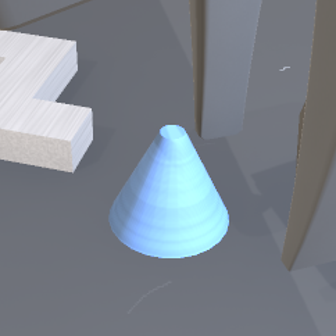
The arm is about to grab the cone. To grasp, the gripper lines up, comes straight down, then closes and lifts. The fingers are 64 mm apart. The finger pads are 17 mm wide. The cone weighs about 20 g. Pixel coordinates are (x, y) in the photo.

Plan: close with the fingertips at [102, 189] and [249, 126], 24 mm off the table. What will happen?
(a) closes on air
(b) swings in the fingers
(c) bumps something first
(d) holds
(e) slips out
d
